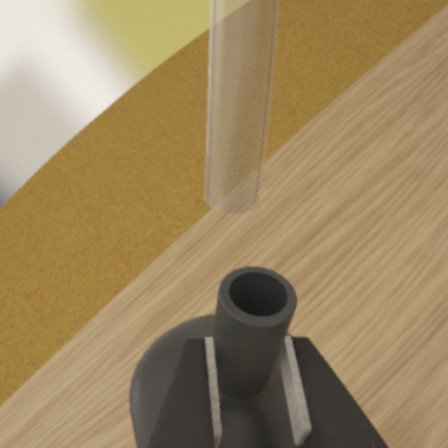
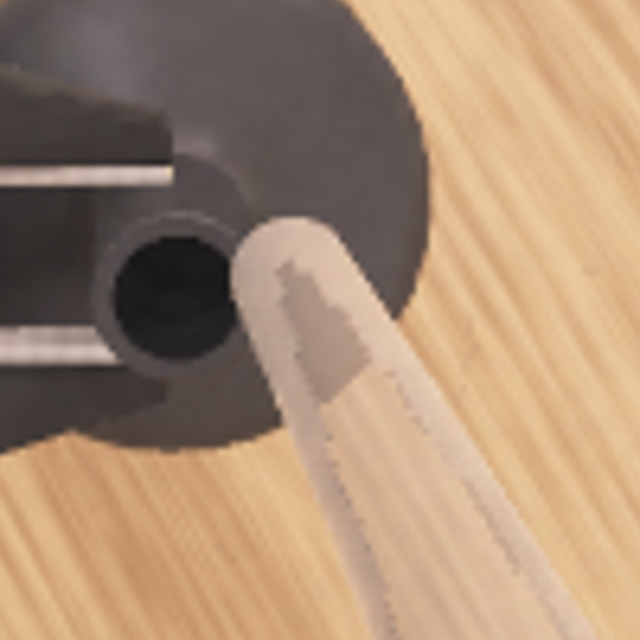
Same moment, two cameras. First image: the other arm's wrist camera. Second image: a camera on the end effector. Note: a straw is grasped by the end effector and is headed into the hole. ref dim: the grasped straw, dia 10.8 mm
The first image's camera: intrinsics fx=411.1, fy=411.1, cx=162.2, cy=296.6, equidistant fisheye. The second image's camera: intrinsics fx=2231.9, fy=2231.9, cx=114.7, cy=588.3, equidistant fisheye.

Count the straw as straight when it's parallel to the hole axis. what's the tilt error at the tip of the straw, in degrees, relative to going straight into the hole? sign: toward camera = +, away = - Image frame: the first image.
+3°

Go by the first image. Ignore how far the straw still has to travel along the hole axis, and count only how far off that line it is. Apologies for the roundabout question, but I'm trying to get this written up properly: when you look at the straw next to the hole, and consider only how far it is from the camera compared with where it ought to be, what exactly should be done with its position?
Move it closer to the camera

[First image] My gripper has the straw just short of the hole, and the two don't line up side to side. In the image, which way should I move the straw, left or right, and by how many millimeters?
Right, 9 mm

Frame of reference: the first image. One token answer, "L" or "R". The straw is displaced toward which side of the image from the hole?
L
